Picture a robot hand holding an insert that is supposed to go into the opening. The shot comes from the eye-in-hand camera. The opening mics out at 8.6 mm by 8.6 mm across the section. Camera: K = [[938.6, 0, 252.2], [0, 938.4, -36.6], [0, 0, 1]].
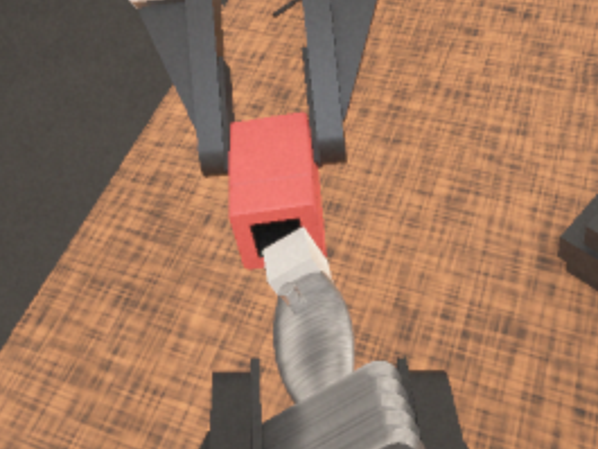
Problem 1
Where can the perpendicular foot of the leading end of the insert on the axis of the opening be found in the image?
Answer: (281, 299)
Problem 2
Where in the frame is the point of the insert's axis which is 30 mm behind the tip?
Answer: (324, 392)
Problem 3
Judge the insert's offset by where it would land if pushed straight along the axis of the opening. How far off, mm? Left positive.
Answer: -2.6 mm
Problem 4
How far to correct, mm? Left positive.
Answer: 2.6 mm
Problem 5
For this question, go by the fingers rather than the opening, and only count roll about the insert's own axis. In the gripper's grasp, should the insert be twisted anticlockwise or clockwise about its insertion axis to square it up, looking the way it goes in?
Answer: Clockwise
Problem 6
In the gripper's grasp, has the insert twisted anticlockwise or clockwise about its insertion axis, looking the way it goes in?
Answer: Anticlockwise
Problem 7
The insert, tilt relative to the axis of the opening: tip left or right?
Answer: left
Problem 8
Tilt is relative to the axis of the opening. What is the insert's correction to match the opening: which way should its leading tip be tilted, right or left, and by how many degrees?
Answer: Right, 5 degrees
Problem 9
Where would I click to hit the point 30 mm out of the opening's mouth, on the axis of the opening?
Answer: (285, 395)
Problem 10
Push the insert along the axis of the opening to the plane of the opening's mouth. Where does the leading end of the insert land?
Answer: (291, 193)
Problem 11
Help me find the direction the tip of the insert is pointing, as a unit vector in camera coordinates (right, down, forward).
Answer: [-0.09, -0.30, 0.95]
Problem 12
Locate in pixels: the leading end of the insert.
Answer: (294, 254)
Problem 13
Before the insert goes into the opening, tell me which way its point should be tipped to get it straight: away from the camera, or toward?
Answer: Toward
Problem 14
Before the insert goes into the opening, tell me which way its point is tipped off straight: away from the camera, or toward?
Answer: Away
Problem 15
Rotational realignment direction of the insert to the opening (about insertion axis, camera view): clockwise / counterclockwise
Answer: clockwise
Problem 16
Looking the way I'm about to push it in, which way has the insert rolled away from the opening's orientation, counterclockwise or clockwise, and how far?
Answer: Counterclockwise, 20°.
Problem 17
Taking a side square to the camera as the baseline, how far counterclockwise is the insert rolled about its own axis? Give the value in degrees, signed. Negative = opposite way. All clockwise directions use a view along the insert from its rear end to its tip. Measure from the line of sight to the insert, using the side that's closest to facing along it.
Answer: 20
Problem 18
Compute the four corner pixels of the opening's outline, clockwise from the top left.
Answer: (250, 225), (298, 218), (306, 250), (259, 257)
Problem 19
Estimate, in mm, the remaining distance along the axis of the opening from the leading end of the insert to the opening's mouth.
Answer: 12.9 mm
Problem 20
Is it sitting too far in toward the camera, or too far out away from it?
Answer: Too far in toward the camera
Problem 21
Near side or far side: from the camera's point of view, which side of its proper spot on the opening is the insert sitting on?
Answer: Near side
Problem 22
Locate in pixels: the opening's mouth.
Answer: (278, 238)
